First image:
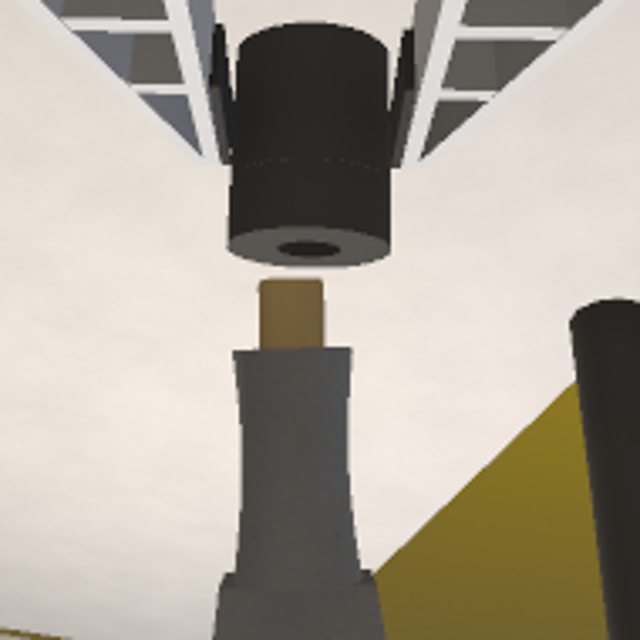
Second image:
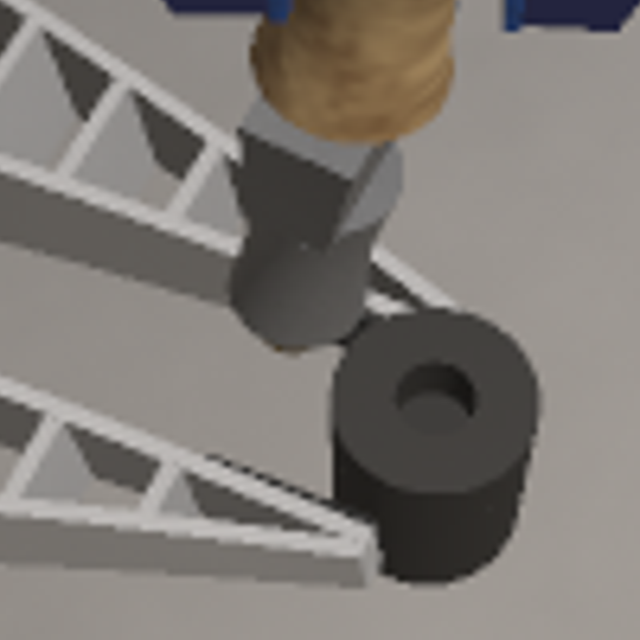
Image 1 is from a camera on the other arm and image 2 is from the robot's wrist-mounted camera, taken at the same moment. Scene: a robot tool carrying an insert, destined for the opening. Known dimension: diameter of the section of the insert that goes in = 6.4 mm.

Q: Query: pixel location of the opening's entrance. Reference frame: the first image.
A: (308, 249)

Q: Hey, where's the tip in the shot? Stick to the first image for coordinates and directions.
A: (290, 280)

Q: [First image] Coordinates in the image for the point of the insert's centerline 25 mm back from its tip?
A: (297, 559)

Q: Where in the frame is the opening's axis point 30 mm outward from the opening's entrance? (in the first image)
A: (302, 541)

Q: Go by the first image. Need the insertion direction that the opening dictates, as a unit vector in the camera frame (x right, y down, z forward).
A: [0.03, -0.92, 0.39]

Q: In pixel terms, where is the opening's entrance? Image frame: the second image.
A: (435, 398)

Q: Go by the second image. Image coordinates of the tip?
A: (289, 323)

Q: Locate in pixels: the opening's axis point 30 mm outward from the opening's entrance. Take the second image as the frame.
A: (452, 231)

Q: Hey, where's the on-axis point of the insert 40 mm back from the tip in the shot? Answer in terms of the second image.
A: (350, 68)

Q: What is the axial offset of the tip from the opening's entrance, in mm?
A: 6.4 mm

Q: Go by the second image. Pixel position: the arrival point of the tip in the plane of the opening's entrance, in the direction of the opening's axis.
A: (291, 355)

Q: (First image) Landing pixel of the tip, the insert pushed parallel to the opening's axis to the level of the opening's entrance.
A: (292, 216)

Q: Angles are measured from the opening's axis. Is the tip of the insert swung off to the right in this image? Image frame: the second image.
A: No.

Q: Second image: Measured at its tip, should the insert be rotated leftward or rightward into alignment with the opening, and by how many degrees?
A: Rightward, 7°

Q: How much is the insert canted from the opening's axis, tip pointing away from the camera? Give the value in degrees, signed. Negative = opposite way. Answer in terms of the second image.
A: 0

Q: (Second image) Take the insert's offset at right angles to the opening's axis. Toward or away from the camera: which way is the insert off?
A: Away from the camera

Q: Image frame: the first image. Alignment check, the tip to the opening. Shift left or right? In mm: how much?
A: right, 1.8 mm
